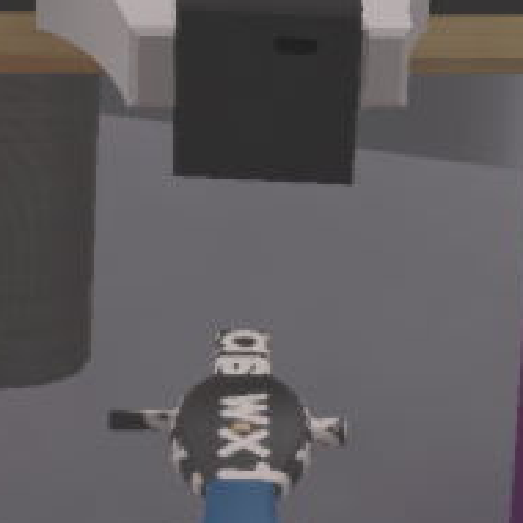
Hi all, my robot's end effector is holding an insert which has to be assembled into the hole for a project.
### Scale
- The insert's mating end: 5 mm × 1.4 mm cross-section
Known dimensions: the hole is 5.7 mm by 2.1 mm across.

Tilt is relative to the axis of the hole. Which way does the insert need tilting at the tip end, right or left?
Right

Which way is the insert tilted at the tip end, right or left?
Left

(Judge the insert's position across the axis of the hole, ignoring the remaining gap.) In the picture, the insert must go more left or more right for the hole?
More right

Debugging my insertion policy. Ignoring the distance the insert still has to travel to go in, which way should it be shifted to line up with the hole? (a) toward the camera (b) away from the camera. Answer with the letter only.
a
